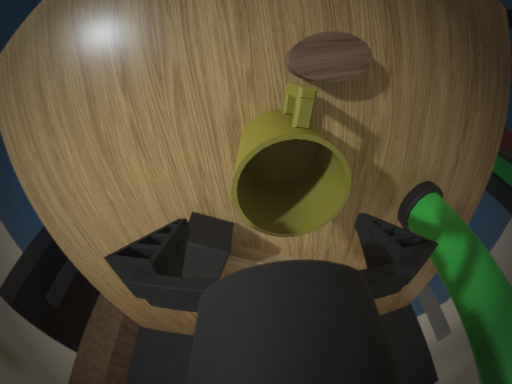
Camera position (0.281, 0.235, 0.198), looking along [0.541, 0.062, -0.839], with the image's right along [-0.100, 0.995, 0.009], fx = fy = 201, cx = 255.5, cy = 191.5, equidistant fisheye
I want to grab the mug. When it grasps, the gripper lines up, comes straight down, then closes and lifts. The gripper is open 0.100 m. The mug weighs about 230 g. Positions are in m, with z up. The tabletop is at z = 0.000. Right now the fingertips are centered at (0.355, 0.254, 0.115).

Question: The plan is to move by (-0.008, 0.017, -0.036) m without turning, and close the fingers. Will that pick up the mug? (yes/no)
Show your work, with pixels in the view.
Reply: Open fingertips: (224, 183) and (359, 181)
Their height above the table: 0.078 m
Way in: clear.
The fingers overlap it by 0.008 m from their tips.
Width at the pads: 0.083 m
Once gripped, the pads press on it head-on.
Weight: about 230 g
Center of mass: (285, 156), 0.002 m horizontally from the middle of where it's gripped
The pads can hold that.
Answer: yes
